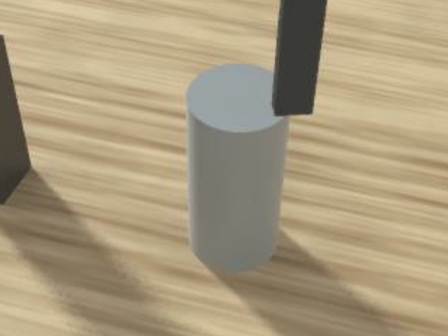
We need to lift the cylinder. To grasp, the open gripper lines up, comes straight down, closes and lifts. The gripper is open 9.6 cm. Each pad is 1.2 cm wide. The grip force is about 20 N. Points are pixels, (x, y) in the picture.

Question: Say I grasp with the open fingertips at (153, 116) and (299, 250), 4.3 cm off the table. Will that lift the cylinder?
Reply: Yes.
